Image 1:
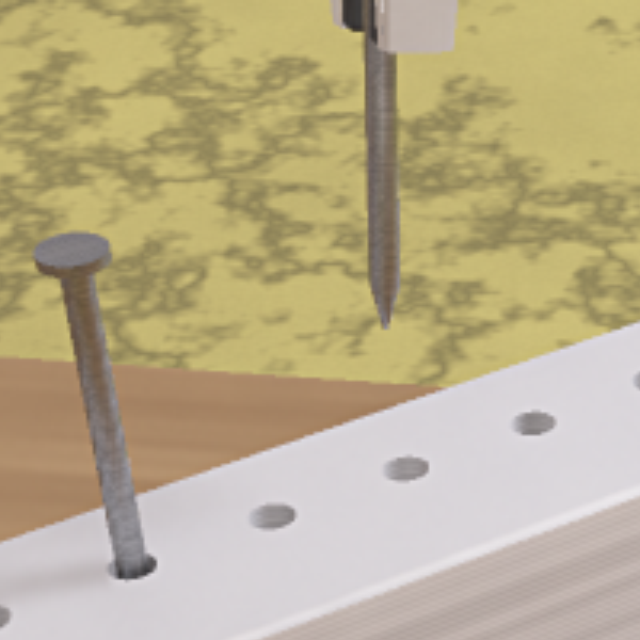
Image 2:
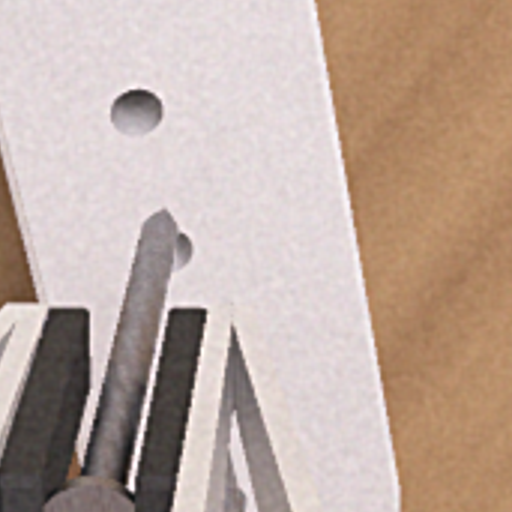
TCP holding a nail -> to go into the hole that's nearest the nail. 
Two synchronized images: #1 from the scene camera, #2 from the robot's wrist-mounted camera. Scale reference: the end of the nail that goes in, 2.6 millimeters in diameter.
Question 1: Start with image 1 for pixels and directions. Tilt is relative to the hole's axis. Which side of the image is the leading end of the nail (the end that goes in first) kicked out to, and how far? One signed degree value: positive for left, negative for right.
5.9°
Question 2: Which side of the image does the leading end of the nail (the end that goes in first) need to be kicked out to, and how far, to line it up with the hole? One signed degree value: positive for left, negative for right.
-5.9°
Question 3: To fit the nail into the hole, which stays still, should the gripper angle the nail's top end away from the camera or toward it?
Angle the top end 14.0 degrees toward the camera.
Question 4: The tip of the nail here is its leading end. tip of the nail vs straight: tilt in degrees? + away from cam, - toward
-14.0°
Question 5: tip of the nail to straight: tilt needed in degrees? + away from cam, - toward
+14.0°
